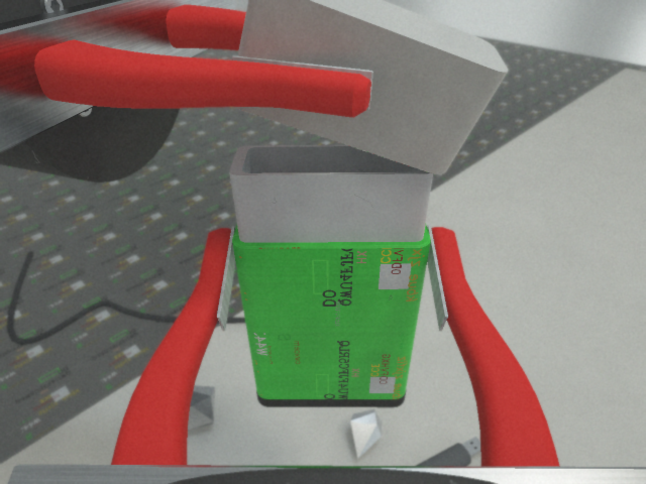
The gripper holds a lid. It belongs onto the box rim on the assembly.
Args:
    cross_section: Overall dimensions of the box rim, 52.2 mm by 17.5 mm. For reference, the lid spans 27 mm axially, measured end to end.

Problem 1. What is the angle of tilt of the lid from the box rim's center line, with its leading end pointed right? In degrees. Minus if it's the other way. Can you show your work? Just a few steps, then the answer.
Leading end at (342, 123)
20 mm back along its center line: (372, 46)
If it were straight, that would be at (344, 39)
The difference has a component of 28.5 px right
At about 4.42 px/mm, that's 28.5 / 4.42 = 6.4 mm
Its tail end leans asin(6.4 / 20) = 19° that way, so its leading end points left
Answer: -19
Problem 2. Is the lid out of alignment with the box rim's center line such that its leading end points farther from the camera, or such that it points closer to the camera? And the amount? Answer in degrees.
6 deg farther
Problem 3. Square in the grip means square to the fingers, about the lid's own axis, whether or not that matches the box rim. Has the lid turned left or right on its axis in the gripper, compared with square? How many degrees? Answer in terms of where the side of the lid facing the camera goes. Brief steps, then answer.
Across its leading end, its midline runs from (235, 86) to (442, 157)
Square in the fingers, that would run from (243, 77) to (443, 169)
So it's rolled about 13° right
Answer: 13 deg right
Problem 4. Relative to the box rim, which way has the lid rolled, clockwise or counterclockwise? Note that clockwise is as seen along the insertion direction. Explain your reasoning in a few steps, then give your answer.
Across its leading end, its midline runs from (235, 86) to (442, 157)
Matched to the box rim, that would run from (234, 89) to (441, 153)
So it's rolled about 3° clockwise
Answer: Clockwise
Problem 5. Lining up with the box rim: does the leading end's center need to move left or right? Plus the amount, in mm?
3.0 mm left
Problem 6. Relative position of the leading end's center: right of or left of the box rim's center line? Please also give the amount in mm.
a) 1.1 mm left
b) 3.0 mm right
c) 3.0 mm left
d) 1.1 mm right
b
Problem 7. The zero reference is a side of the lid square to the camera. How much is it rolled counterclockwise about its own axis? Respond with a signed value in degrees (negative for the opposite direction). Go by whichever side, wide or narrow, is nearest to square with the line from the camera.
7
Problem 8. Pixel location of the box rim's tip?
(330, 158)
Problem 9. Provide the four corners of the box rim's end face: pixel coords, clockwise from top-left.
(238, 145), (423, 144), (435, 173), (227, 175)
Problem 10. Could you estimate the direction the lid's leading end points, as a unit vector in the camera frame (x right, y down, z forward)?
[-0.31, 0.69, 0.65]
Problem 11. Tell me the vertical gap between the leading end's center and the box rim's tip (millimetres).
9.7
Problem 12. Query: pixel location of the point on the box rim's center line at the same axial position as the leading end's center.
(330, 123)
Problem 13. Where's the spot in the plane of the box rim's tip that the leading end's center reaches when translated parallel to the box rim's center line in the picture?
(342, 158)
